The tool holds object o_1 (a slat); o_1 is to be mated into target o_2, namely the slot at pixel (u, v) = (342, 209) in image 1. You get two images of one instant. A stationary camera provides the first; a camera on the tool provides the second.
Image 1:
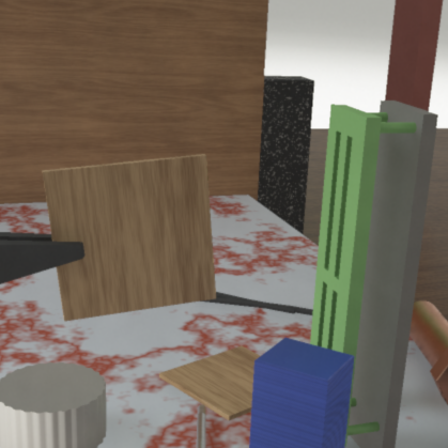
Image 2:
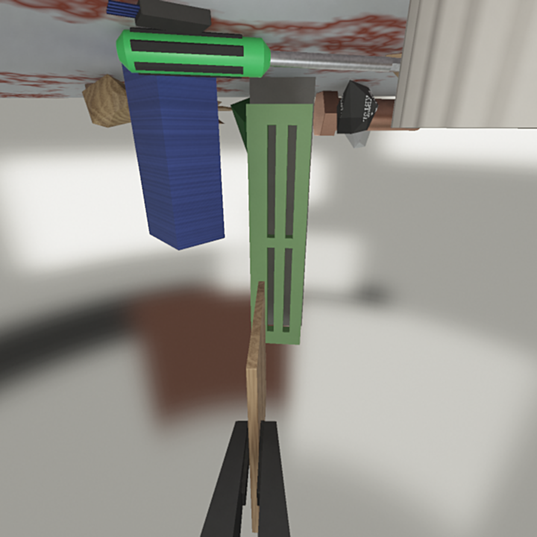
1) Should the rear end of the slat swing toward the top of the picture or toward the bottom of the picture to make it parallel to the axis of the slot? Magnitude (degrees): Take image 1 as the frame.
Up, 5 degrees
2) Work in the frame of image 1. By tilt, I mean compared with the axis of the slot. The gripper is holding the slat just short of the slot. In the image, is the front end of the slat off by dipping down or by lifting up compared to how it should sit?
up
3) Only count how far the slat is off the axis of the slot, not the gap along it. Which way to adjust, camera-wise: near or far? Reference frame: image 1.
Near.
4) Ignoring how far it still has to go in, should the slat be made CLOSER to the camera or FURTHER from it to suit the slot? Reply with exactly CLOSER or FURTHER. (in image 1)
CLOSER
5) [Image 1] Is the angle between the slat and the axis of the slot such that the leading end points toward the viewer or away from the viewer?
Toward
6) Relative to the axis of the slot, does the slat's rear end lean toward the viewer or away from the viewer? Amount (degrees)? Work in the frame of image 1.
Away, 6 degrees
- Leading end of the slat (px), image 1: [210, 228]
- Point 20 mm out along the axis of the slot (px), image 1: [304, 211]
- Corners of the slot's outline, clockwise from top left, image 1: [347, 135], [352, 137], [338, 279], [334, 276]
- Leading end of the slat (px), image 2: [262, 340]
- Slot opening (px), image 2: [270, 292]
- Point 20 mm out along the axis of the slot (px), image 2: [267, 306]
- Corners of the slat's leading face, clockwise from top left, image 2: [258, 280], [264, 280], [266, 392], [260, 392]
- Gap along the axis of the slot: 65 mm
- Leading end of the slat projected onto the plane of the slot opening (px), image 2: [272, 284]
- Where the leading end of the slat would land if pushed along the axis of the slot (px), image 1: [340, 222]
